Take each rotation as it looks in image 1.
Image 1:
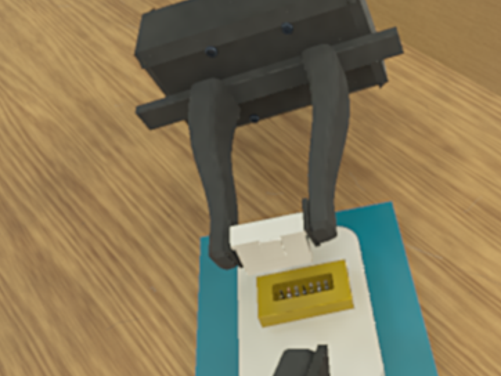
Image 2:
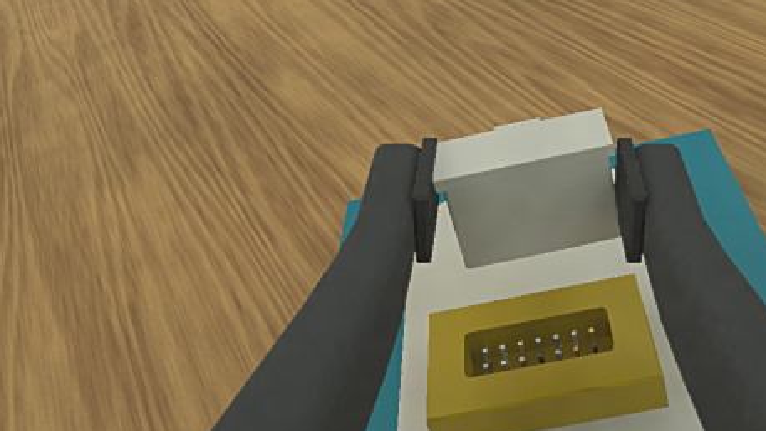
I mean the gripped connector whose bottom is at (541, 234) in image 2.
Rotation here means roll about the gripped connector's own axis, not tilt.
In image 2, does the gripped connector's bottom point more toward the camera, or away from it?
away
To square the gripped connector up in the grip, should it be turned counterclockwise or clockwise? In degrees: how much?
clockwise, 4.9 deg
